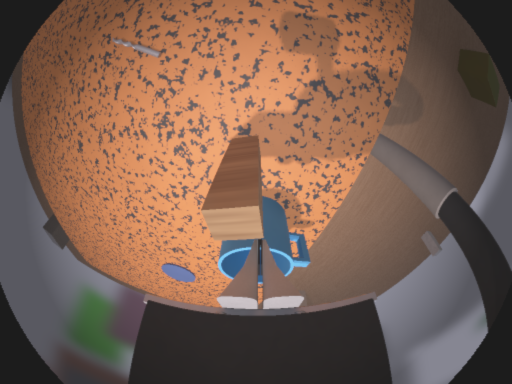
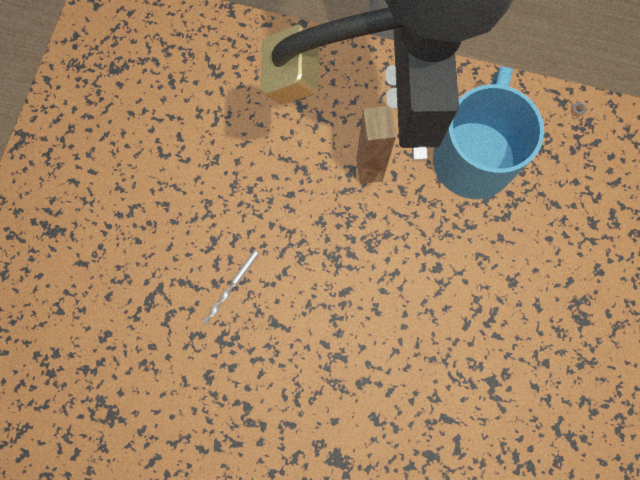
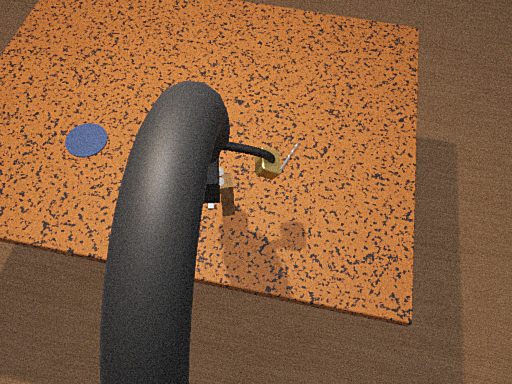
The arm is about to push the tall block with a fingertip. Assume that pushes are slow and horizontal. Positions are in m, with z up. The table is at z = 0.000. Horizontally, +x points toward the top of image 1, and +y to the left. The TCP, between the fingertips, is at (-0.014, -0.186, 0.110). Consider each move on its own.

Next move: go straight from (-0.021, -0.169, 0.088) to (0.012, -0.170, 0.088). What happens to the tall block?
It starts to tip over.

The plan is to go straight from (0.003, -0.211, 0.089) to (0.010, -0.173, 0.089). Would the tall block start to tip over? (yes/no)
yes

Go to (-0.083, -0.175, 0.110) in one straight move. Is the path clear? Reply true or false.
true
